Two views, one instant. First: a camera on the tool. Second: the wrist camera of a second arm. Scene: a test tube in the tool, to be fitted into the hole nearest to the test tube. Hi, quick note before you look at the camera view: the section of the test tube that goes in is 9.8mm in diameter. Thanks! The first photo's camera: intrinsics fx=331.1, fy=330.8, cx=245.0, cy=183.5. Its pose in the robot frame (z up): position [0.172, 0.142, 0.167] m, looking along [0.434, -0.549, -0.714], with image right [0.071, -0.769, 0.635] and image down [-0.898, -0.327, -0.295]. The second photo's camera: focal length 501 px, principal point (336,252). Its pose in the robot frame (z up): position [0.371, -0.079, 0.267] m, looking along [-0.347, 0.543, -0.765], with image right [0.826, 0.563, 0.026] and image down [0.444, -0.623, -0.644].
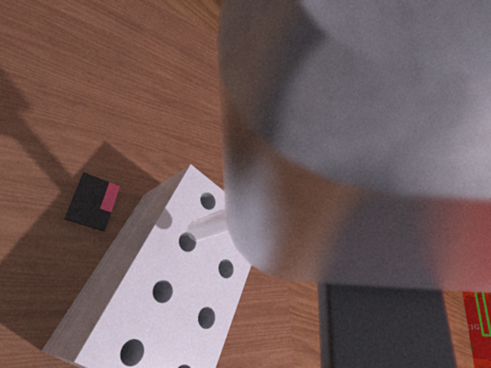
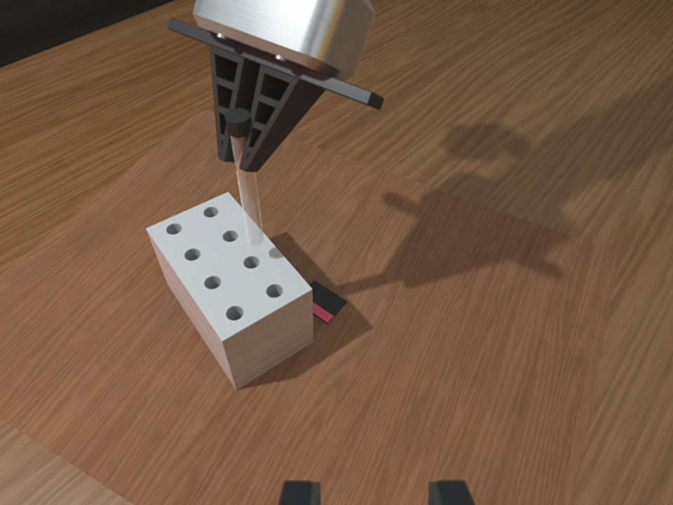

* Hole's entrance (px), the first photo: (187,241)
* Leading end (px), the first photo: (195,231)
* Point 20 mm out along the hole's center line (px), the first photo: (209,234)
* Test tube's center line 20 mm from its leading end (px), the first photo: (219,222)
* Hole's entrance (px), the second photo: (251,262)
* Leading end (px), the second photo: (255,240)
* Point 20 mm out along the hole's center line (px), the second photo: (248,241)
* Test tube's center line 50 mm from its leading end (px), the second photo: (246,179)
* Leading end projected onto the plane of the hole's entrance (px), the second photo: (258,257)
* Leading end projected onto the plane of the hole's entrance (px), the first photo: (178,237)
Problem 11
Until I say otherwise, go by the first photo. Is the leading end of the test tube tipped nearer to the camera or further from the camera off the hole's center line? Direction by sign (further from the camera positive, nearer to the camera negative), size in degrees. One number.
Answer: 0
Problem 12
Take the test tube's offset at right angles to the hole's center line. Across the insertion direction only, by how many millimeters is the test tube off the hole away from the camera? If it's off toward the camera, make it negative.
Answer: -4 mm
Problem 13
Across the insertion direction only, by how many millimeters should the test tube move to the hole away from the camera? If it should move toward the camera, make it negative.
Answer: +4 mm
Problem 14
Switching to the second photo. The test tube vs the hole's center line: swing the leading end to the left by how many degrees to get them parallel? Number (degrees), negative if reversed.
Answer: 0
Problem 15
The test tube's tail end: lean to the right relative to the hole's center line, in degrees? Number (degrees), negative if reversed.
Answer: 0
